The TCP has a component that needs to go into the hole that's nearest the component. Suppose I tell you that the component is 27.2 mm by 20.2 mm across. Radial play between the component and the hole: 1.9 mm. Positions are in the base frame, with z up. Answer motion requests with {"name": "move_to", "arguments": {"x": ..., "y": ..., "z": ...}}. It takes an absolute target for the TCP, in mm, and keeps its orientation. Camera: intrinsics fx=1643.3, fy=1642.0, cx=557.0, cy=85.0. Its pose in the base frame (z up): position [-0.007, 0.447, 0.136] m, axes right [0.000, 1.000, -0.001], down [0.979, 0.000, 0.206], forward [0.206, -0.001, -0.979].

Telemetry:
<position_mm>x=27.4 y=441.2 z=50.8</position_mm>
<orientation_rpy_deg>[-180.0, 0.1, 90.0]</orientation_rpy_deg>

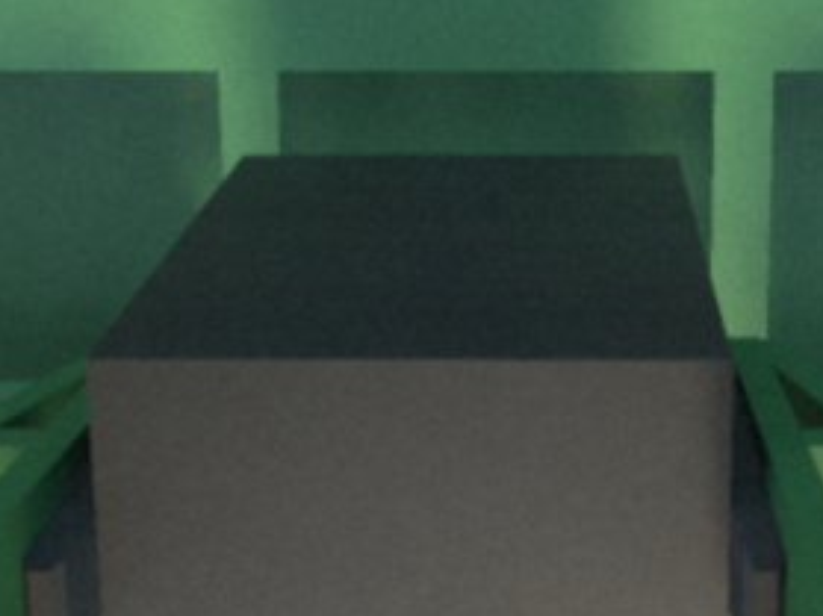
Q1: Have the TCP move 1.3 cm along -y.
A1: {"name": "move_to", "arguments": {"x": 27.4, "y": 428.2, "z": 50.8}}
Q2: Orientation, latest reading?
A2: [-180.0, 0.1, 90.0]
